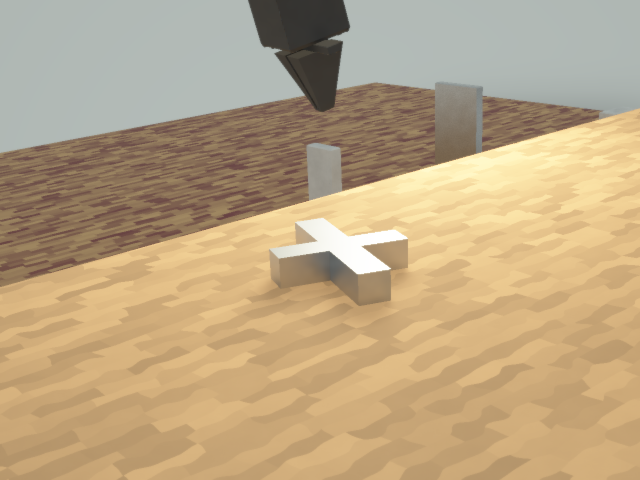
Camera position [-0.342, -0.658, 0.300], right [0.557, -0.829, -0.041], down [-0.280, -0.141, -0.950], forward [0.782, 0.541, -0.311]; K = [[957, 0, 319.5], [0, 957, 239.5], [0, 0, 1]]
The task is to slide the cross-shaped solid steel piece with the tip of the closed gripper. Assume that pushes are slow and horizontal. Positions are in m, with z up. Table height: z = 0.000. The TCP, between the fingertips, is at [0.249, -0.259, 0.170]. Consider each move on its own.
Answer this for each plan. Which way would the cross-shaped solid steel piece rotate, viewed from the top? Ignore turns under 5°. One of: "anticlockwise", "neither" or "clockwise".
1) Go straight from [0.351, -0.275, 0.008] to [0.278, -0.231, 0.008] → clockwise
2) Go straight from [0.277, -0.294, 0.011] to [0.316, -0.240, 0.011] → neither
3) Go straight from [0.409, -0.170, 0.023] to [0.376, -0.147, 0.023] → anticlockwise
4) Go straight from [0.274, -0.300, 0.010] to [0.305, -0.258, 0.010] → neither
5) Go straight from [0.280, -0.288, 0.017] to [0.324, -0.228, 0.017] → neither
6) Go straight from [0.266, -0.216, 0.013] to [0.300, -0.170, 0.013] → clockwise
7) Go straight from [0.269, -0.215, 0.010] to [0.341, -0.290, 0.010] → anticlockwise
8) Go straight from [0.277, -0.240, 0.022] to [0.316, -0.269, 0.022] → anticlockwise
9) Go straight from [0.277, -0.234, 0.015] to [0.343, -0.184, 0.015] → clockwise
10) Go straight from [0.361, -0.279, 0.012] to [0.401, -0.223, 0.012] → anticlockwise
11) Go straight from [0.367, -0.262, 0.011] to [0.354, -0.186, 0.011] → anticlockwise
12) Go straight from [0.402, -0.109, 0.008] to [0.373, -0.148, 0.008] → neither
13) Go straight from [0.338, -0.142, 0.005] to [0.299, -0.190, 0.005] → anticlockwise
